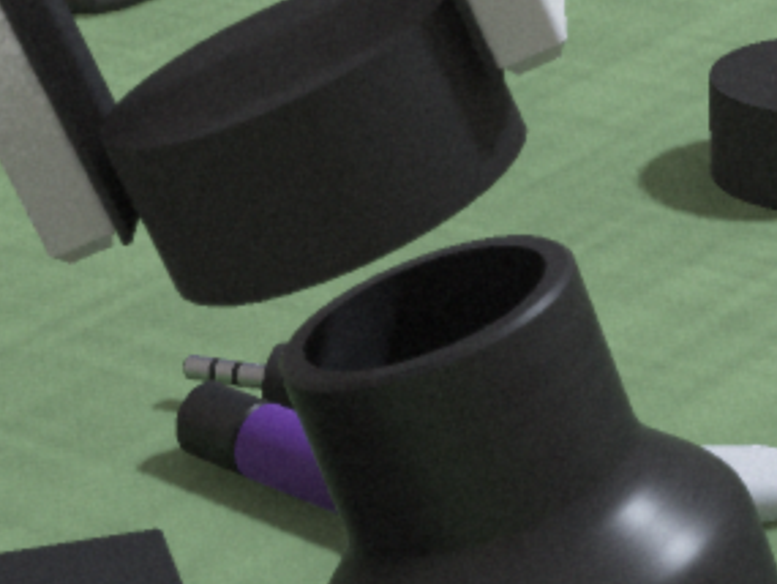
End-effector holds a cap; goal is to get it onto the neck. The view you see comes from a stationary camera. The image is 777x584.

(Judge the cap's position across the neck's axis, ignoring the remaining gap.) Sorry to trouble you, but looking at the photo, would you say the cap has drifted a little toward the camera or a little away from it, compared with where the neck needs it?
toward
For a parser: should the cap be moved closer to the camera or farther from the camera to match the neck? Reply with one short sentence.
It should be moved farther from the camera.
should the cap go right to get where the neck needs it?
yes
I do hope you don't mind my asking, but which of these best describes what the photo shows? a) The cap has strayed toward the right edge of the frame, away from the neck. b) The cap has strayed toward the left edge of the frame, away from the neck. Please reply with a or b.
b
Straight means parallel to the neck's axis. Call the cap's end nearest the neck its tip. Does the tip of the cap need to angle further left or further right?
Further left
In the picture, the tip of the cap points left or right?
right
